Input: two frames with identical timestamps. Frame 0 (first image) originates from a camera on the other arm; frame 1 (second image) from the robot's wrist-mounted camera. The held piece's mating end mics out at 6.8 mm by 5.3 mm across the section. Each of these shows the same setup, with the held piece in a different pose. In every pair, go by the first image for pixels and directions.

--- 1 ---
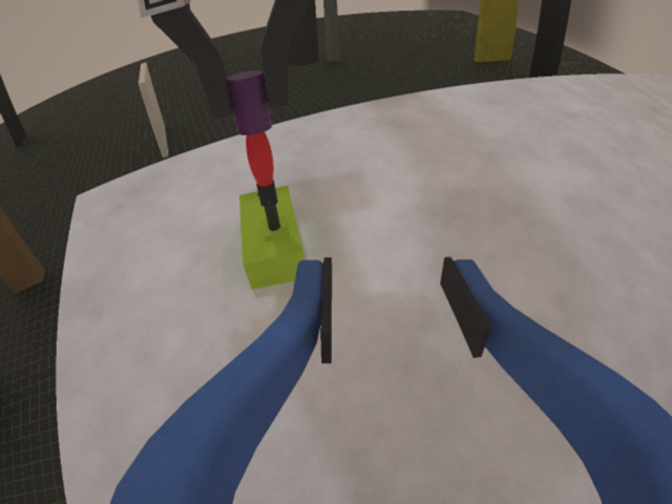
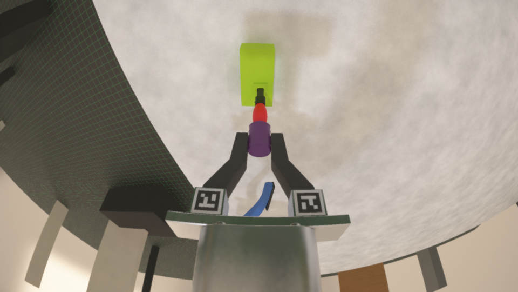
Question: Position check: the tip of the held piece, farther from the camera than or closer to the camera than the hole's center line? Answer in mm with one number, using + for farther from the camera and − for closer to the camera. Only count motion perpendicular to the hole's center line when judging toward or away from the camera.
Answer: 0.0

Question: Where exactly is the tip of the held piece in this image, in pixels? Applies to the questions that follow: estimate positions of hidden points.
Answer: (274, 225)

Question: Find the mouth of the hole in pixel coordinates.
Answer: (274, 226)

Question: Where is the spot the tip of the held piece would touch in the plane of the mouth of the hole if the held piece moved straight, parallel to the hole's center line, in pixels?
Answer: (274, 226)

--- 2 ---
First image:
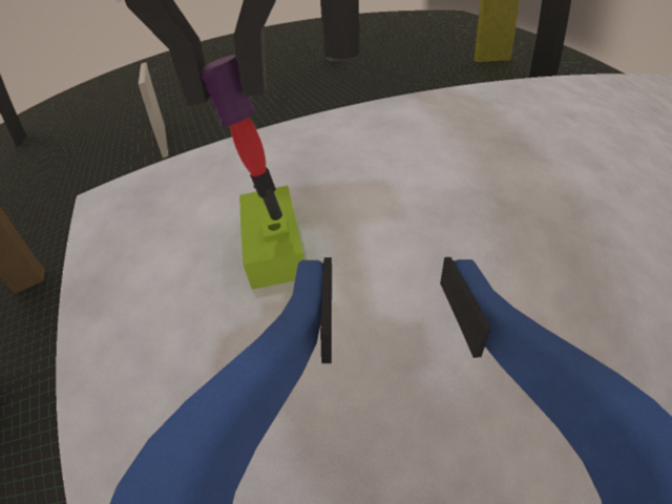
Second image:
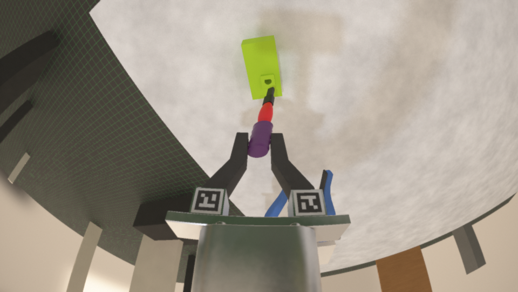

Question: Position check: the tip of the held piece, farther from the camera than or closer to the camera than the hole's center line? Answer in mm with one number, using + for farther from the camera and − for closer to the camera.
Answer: -4.2

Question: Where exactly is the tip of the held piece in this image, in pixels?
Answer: (276, 216)

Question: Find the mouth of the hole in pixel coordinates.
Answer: (274, 226)

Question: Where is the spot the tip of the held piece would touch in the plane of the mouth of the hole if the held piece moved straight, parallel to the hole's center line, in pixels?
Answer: (279, 230)

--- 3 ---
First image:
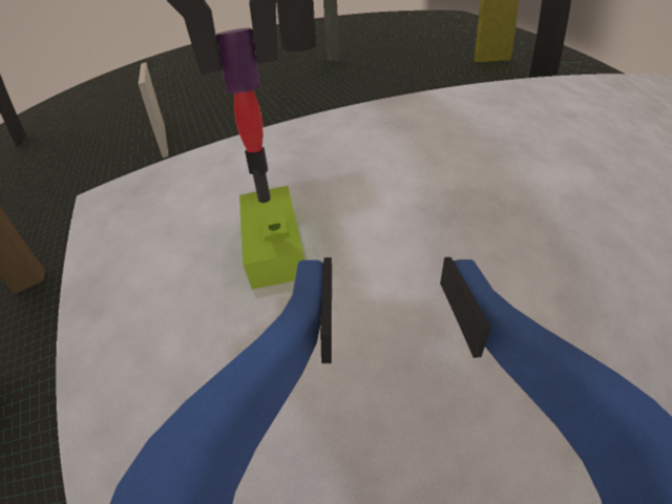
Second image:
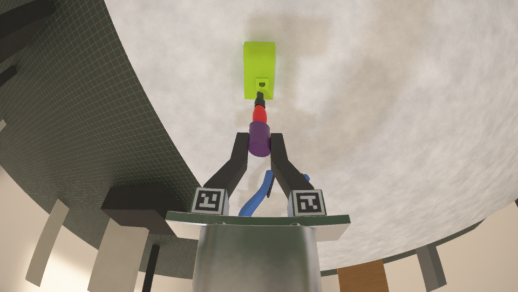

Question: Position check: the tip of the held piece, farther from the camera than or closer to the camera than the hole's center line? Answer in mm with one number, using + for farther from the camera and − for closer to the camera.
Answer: -0.6

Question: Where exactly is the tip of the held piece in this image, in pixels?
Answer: (264, 199)

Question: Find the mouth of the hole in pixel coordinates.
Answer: (274, 226)

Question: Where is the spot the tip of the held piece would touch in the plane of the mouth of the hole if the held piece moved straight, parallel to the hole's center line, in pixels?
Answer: (270, 227)

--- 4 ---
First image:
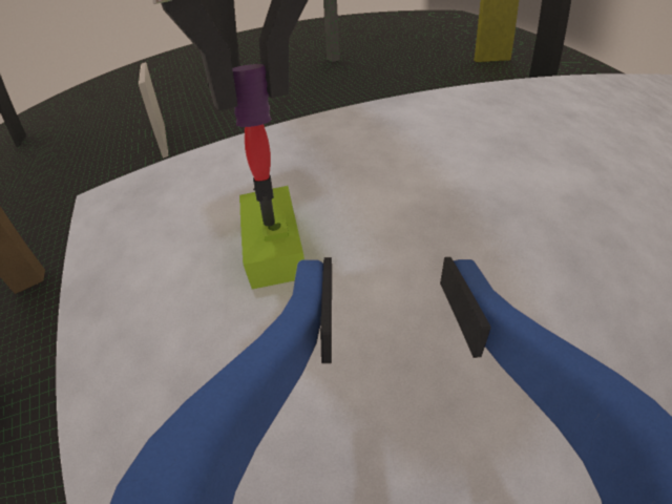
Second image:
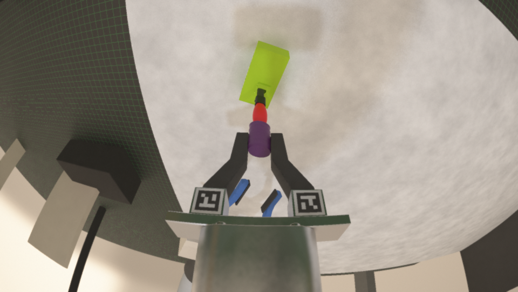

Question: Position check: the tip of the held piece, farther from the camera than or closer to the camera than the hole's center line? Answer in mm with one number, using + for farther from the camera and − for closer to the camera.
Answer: 1.4

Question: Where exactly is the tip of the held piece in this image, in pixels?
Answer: (269, 222)

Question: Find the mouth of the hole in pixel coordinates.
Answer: (274, 226)

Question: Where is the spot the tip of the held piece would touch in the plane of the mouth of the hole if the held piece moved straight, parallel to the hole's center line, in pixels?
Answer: (269, 225)

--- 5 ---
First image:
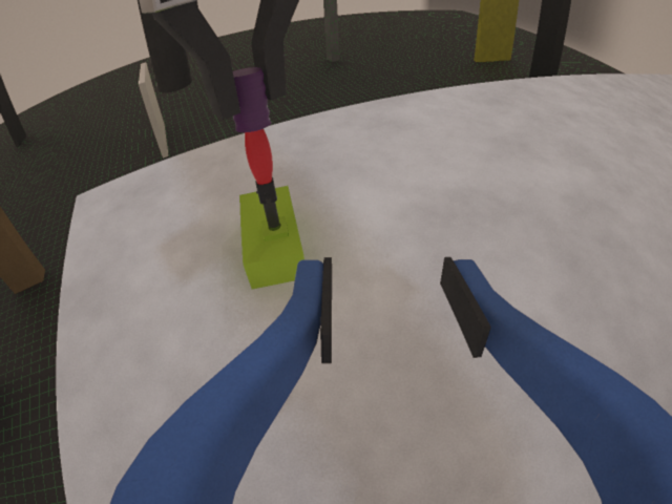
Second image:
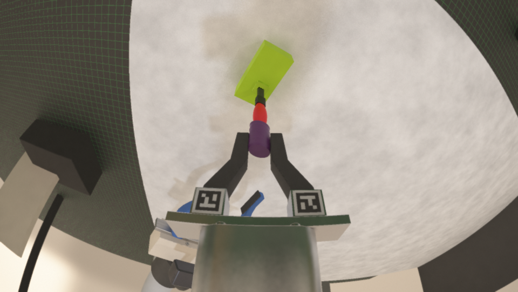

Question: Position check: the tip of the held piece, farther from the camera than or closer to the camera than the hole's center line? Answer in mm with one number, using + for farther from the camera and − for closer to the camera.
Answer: 0.0

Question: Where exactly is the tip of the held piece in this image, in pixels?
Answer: (273, 224)

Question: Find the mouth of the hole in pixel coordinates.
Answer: (274, 226)

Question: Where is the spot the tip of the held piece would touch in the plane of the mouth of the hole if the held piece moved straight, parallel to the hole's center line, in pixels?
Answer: (274, 226)

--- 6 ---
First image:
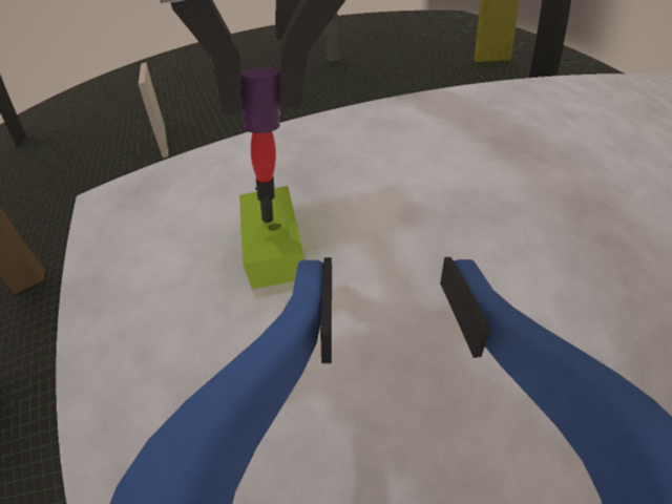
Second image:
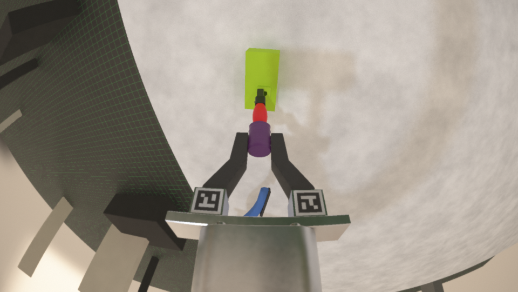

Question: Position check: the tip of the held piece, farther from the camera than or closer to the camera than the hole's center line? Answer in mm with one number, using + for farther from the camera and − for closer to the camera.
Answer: 4.3

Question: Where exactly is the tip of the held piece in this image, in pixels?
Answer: (267, 218)

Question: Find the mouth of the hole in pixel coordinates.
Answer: (274, 226)

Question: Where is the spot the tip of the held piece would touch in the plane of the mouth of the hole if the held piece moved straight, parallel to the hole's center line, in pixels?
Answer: (268, 222)
